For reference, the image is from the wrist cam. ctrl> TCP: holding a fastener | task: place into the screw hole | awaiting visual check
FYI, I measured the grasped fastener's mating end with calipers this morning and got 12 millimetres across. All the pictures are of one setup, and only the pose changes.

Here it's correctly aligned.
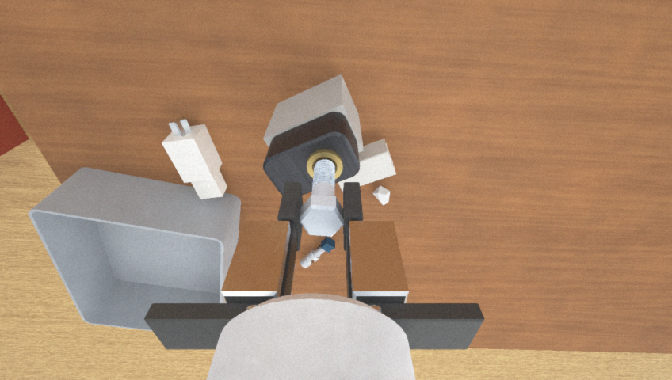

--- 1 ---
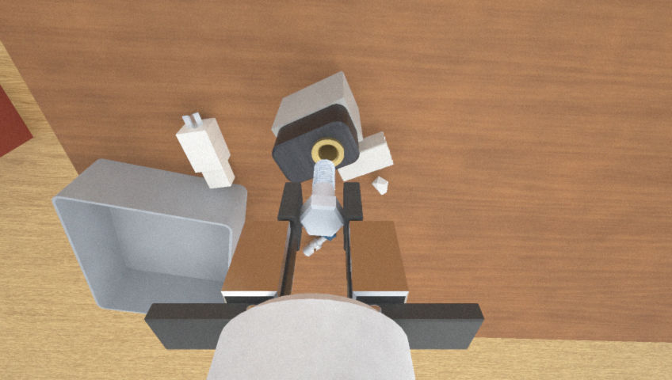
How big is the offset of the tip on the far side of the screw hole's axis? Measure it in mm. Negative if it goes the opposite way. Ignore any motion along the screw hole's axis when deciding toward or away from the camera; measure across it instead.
-3
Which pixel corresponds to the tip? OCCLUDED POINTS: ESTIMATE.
(324, 167)
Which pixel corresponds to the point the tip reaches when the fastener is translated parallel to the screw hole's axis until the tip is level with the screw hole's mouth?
(325, 149)
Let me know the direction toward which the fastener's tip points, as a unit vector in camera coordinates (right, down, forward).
[0.00, -0.62, 0.79]

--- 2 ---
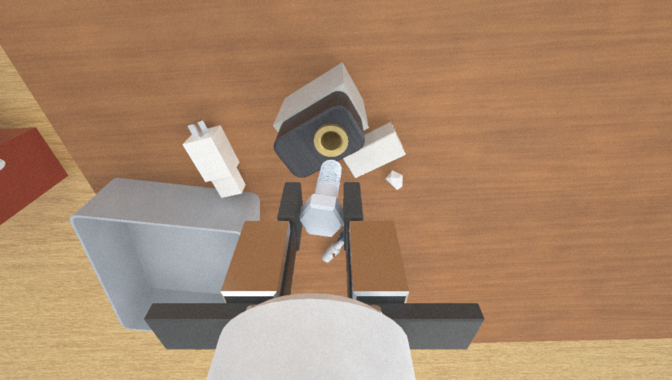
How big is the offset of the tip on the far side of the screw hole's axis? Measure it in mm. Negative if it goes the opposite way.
8
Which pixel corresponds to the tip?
(331, 168)
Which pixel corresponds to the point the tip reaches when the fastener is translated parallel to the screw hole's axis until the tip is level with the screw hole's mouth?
(331, 154)
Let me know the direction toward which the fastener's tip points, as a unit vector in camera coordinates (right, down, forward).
[0.10, -0.61, 0.79]

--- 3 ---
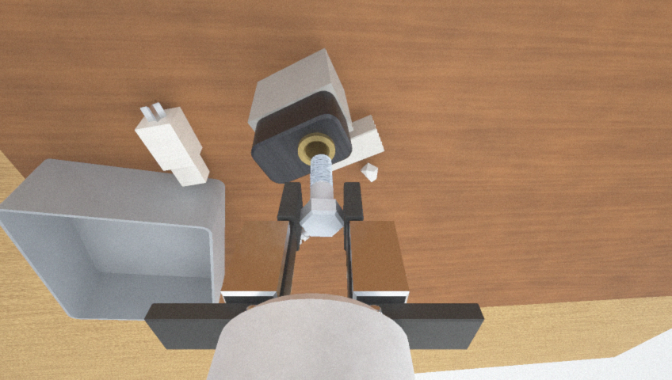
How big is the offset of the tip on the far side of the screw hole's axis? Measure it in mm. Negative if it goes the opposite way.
6
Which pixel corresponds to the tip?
(321, 162)
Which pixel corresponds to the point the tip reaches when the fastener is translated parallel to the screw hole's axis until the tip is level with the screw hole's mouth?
(321, 160)
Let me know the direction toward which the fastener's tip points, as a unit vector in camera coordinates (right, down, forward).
[-0.05, -0.72, 0.70]

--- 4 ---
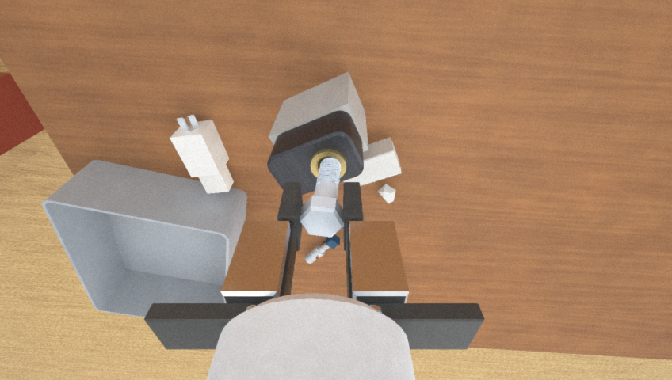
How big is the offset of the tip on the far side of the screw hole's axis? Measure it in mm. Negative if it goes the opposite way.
-1
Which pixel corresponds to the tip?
(330, 165)
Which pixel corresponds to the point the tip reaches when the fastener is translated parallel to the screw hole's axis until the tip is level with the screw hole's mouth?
(330, 165)
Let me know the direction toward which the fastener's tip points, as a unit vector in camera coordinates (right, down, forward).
[0.09, -0.65, 0.76]

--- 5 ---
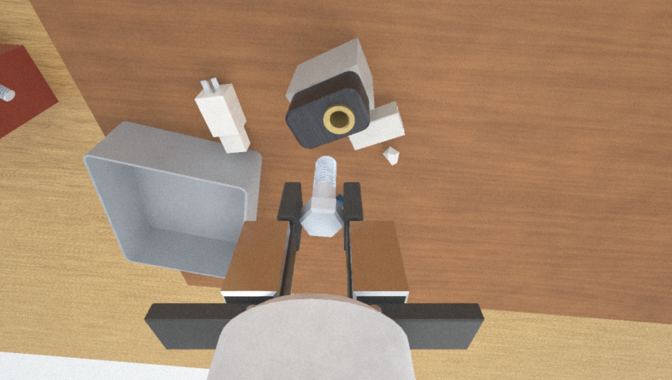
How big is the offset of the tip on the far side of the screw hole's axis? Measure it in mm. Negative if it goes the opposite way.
5
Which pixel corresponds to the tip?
(326, 163)
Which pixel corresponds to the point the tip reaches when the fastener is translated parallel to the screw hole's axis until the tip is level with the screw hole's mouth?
(331, 126)
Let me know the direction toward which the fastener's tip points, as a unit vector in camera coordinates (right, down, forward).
[0.02, -0.68, 0.73]

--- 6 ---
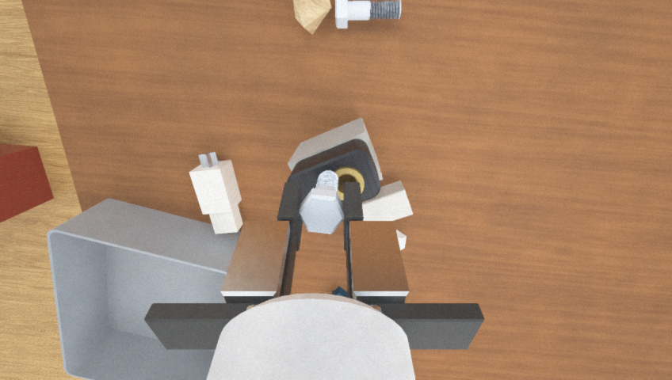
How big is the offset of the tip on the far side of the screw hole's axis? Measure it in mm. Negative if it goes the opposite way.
-2
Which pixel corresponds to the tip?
(328, 179)
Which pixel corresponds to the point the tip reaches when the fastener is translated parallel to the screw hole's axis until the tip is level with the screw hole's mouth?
(328, 179)
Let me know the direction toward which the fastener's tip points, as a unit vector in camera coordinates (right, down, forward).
[0.05, -0.39, 0.92]

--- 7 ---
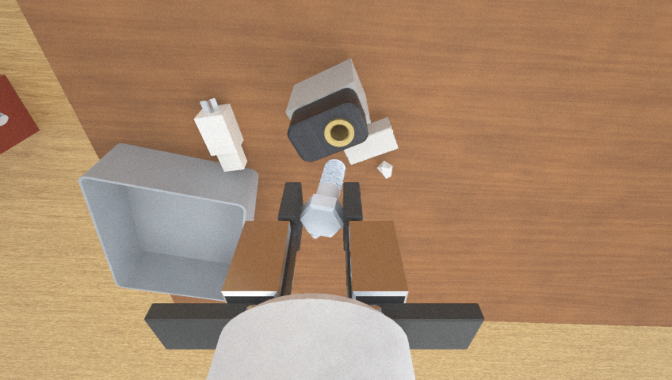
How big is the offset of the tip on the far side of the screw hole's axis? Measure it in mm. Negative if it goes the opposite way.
-2
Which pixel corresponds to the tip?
(335, 167)
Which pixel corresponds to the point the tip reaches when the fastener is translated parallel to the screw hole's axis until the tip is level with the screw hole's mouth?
(335, 131)
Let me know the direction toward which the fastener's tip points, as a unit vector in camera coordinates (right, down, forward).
[0.15, -0.62, 0.77]
